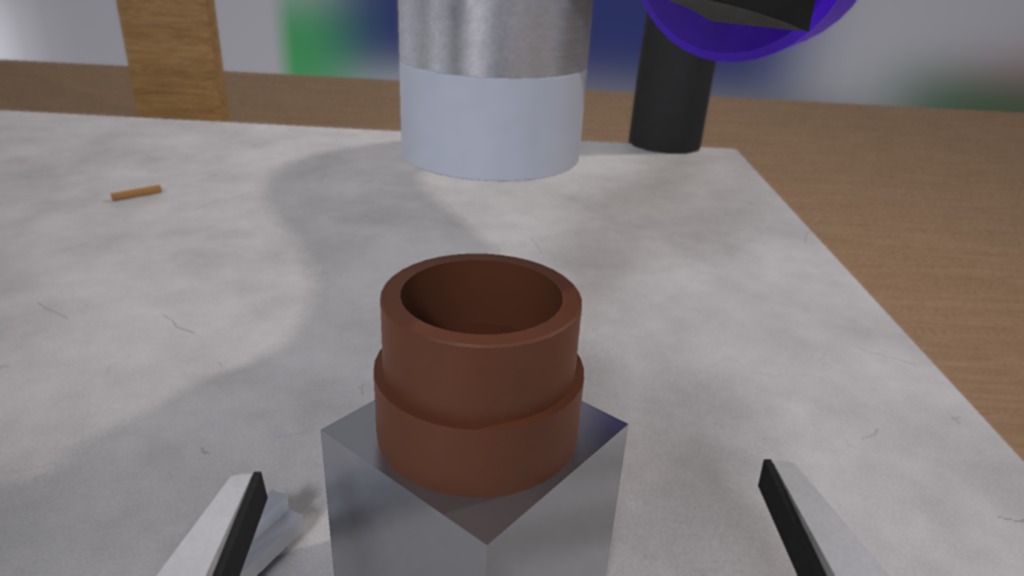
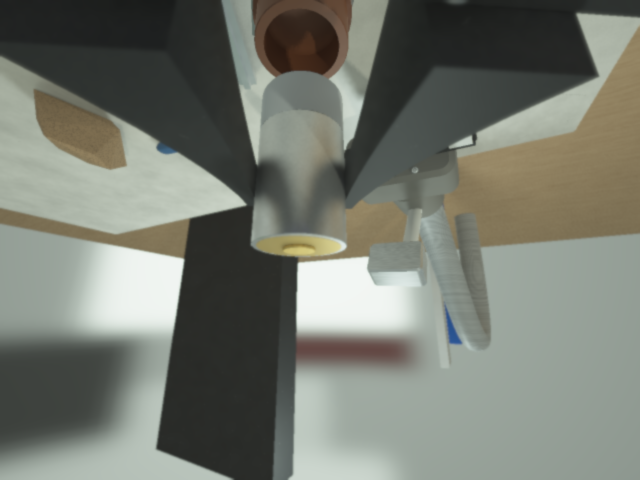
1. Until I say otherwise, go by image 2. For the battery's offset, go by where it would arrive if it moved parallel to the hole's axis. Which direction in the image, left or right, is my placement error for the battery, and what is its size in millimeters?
Right, 1.1 mm
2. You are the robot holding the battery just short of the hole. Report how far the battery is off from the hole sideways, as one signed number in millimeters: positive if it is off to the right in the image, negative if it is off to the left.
+1.1 mm
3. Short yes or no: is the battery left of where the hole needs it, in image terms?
No
